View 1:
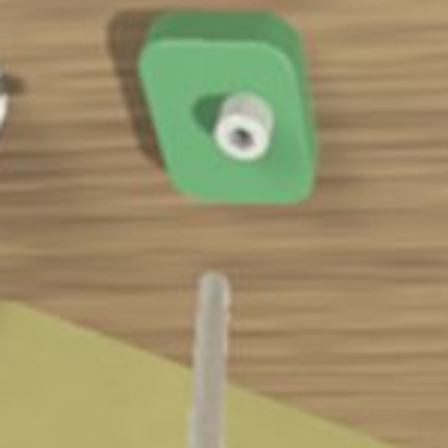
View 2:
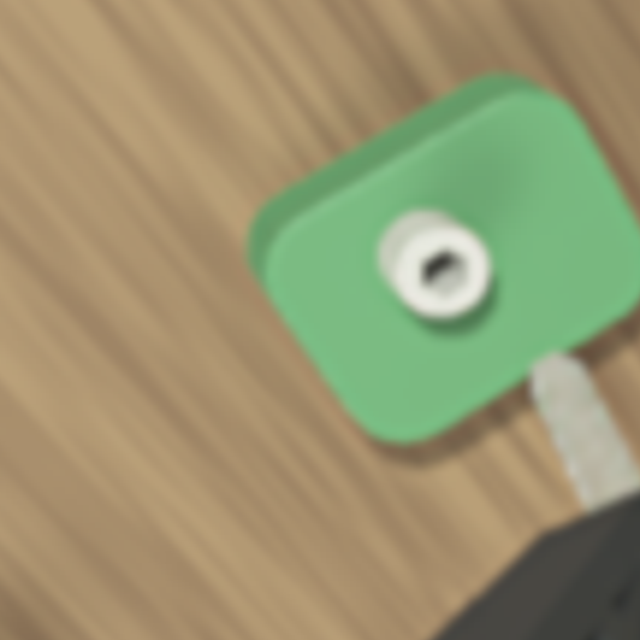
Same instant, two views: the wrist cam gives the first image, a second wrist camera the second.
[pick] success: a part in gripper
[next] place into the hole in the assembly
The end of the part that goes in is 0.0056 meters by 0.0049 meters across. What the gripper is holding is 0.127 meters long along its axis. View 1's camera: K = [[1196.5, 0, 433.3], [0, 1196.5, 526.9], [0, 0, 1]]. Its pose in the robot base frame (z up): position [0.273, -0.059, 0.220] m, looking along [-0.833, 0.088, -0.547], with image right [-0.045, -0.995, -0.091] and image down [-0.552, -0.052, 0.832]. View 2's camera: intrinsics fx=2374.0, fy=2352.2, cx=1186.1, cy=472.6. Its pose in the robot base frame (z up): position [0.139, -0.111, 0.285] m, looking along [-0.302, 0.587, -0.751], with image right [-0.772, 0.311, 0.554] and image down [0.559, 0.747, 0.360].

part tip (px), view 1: x=214, y=282
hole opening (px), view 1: x=240, y=139
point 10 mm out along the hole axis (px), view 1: x=232, y=170
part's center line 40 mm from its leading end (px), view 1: x=206, y=423
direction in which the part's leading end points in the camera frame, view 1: [-0.09, -0.74, 0.67]
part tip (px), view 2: x=555, y=377
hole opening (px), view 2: x=445, y=272
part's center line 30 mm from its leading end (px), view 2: x=597, y=459
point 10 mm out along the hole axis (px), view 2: x=472, y=298
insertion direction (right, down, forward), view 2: [-0.55, -0.36, 0.75]
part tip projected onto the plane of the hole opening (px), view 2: x=426, y=257
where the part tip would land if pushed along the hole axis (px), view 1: x=253, y=135
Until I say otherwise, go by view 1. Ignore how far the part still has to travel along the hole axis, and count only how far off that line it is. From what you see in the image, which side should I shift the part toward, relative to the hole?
The left
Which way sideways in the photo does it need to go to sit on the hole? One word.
left
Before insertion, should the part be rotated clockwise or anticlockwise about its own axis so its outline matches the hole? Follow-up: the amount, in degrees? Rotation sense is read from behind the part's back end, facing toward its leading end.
Hard to tell from this view: somewhere between 10° clockwise and 19° anticlockwise. I'd look again from closer, or from another side.
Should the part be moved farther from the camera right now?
Yes
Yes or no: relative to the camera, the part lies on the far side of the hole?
No
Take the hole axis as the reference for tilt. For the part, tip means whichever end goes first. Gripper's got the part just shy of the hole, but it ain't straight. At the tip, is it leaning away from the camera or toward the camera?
Away
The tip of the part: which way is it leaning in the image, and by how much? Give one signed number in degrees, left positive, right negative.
7°
